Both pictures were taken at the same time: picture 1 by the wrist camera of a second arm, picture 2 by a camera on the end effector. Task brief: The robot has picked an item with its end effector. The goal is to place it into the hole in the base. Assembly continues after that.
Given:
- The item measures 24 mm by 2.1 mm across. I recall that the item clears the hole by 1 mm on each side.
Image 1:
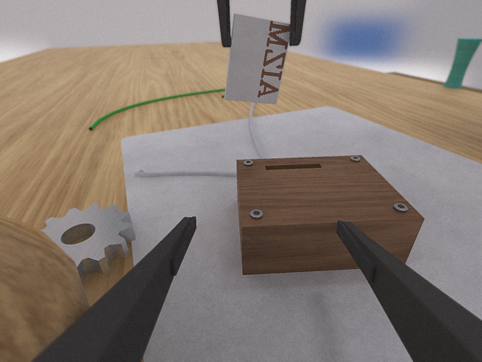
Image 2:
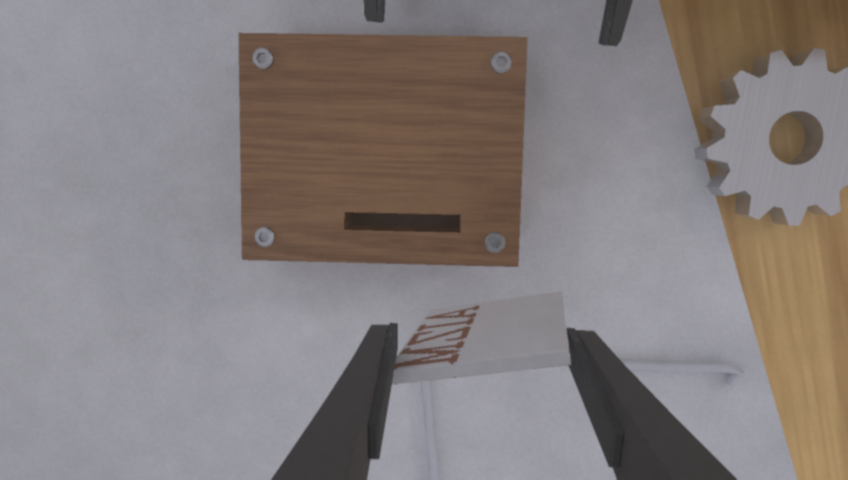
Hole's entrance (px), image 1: (293, 166)
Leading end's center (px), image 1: (250, 101)
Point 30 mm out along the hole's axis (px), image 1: (299, 101)
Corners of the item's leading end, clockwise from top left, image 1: (224, 98), (274, 103), (276, 104), (225, 99)
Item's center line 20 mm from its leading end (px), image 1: (258, 52)
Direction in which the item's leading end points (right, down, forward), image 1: [-0.14, 0.87, 0.47]
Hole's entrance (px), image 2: (402, 222)
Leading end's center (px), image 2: (495, 305)
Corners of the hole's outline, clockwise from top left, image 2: (344, 212), (460, 214), (460, 232), (344, 230)
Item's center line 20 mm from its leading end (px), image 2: (484, 339)
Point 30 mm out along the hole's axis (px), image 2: (390, 238)
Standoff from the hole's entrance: 27 mm
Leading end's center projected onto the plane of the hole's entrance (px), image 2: (485, 278)
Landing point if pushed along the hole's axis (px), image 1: (250, 156)

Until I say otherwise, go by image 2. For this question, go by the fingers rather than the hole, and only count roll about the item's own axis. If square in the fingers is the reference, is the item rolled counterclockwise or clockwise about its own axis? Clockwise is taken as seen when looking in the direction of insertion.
Counterclockwise

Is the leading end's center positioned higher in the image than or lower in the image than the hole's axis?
Lower

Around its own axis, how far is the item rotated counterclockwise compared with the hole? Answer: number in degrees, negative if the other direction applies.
12

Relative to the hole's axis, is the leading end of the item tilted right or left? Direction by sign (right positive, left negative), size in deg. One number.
9

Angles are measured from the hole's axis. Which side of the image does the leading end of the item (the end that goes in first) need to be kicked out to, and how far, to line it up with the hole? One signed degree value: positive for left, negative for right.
9°

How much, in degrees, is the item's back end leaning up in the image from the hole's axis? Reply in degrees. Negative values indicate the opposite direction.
-2

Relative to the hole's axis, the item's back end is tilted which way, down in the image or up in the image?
Down

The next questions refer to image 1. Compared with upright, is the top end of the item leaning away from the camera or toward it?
away

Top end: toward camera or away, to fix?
toward
